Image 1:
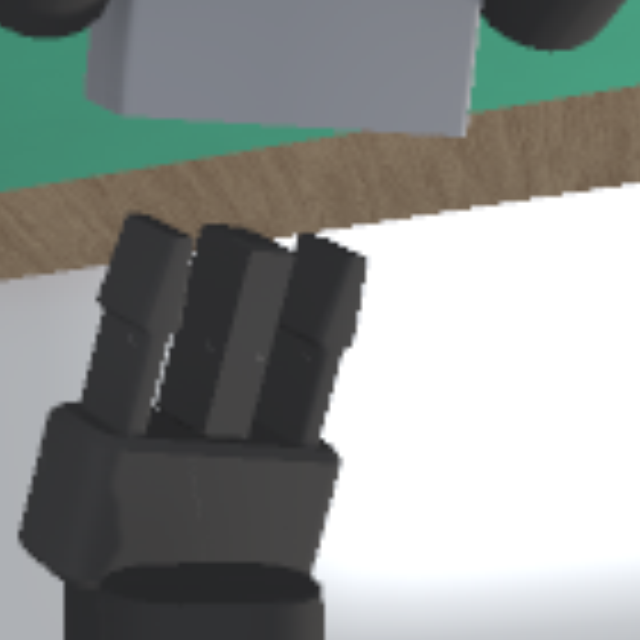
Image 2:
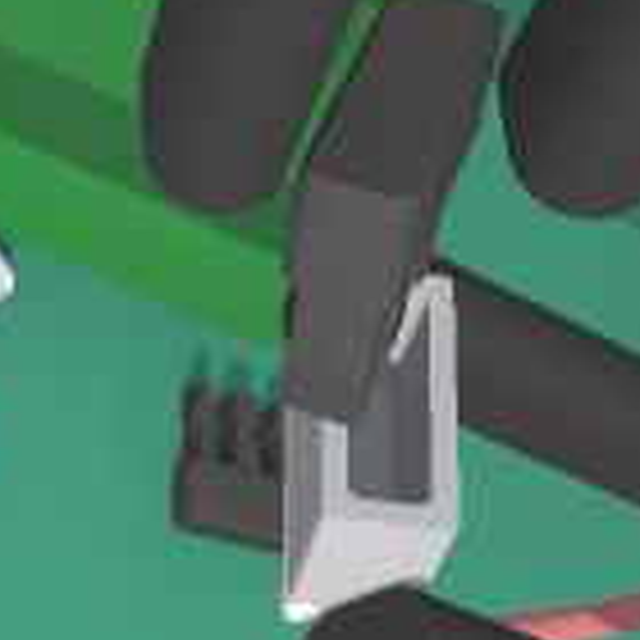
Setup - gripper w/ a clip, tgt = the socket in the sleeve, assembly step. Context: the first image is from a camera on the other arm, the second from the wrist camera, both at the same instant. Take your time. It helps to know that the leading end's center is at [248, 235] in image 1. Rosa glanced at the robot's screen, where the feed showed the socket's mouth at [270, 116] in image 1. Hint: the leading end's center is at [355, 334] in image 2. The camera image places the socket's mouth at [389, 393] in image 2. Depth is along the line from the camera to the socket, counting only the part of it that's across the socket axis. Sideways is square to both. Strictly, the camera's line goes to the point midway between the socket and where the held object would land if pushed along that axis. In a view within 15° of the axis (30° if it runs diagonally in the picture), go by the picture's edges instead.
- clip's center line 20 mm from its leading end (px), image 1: [197, 434]
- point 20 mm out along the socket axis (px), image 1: [247, 331]
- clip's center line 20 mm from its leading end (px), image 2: [383, 196]
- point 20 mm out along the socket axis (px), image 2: [432, 286]
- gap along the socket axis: 12 mm
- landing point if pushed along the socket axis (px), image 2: [332, 396]
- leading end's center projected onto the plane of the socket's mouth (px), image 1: [261, 109]
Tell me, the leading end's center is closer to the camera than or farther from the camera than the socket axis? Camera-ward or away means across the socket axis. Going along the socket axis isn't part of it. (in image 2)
closer
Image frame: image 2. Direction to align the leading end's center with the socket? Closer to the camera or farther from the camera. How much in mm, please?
3 mm farther
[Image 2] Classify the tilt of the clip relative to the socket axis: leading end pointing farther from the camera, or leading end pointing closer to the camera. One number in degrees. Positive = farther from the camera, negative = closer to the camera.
-6
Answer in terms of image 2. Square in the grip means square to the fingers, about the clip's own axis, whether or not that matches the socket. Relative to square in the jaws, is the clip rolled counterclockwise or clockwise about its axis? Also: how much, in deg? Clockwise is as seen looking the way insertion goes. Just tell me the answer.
28° clockwise
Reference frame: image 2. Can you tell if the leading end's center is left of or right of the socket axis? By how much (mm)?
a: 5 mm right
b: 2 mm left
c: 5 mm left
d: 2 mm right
c
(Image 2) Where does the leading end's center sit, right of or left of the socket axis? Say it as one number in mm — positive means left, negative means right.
5
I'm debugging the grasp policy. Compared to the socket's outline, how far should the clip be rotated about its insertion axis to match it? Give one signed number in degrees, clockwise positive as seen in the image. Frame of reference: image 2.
-19°
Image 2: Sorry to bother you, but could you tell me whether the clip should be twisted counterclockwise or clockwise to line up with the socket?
Counterclockwise
